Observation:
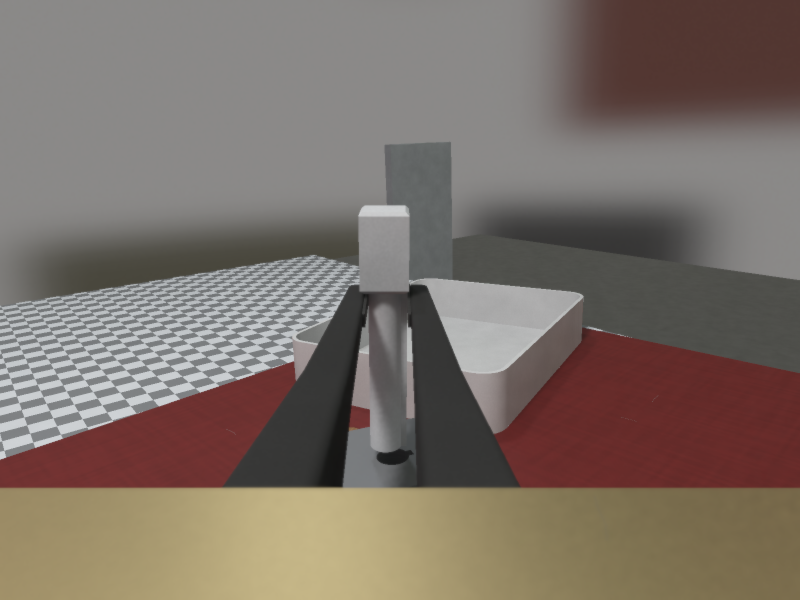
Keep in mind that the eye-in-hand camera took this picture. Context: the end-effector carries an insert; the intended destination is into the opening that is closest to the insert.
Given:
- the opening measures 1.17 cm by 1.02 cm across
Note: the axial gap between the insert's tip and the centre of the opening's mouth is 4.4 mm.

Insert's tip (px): x=385, y=443
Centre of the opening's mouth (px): x=392, y=456
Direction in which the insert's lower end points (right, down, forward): [0.00, 0.95, 0.30]
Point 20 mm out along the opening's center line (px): x=390, y=397
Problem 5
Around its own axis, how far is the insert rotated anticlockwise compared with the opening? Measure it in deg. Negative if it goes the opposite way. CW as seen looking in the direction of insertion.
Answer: -21
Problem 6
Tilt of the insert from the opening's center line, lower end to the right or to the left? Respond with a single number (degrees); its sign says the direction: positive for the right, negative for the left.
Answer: -2
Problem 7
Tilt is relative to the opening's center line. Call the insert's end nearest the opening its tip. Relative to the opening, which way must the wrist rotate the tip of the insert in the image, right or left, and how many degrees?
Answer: Right, 2 degrees
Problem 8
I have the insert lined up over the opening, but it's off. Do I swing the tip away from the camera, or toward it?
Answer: Toward the camera.
